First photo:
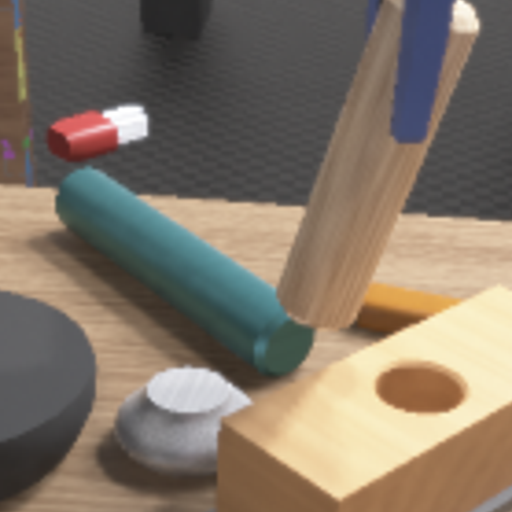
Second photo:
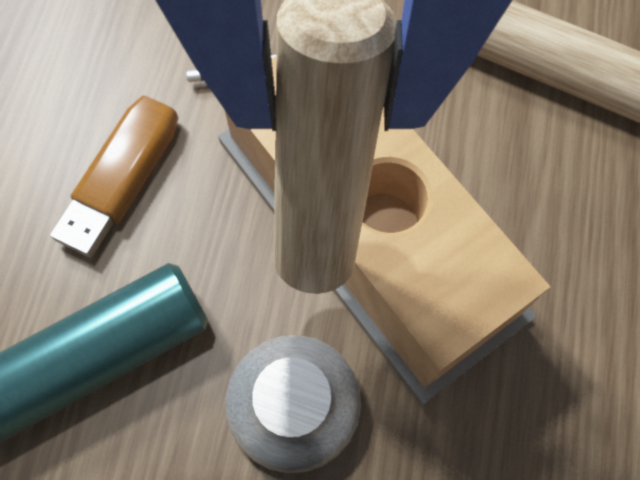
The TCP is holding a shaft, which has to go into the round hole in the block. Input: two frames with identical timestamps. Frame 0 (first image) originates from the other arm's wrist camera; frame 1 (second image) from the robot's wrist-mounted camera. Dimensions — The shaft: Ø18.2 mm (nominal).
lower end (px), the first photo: (312, 311)
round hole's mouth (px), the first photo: (418, 385)
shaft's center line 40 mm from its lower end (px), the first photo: (379, 142)
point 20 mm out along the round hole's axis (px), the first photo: (431, 301)
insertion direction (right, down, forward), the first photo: [-0.03, 0.81, 0.59]
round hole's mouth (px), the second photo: (389, 195)
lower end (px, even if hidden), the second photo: (314, 263)
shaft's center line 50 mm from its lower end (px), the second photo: (329, 102)
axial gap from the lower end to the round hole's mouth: 7.8 mm
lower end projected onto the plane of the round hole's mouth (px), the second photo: (314, 274)
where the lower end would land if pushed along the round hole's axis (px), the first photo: (310, 342)

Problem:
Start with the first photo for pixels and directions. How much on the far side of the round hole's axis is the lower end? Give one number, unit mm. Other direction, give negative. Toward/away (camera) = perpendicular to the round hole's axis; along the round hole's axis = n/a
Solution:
+12.9

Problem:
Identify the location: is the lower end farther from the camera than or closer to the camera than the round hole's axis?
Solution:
farther

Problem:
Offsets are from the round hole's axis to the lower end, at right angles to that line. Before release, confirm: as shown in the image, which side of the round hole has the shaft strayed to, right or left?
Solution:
Left

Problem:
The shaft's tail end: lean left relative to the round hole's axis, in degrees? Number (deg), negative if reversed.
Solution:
-15

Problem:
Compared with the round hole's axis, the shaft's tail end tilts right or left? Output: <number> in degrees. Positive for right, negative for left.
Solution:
+15

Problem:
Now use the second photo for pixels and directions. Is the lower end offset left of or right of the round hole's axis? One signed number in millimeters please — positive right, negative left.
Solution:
-15.7

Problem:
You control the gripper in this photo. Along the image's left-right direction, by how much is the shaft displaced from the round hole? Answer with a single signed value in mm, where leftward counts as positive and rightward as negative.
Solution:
+15.7 mm
